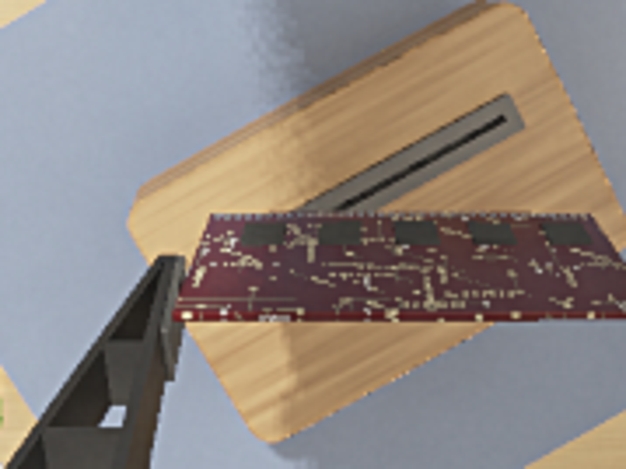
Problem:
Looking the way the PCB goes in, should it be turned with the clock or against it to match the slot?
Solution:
Against it
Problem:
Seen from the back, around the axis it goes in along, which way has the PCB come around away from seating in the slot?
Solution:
Clockwise
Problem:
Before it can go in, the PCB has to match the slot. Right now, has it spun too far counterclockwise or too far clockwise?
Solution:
clockwise
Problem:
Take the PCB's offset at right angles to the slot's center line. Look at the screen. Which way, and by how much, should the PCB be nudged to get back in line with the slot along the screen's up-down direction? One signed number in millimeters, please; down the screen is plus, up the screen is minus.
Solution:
+5.7 mm
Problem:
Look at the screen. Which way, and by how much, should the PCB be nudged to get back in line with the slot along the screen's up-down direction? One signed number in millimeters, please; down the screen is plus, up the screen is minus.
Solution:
+5.7 mm
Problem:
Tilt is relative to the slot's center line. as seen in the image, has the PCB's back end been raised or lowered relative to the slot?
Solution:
it's been lowered.
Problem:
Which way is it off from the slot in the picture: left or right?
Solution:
Left
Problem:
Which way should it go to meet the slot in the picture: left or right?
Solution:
Right
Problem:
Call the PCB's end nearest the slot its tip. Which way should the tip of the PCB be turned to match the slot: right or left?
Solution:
Left
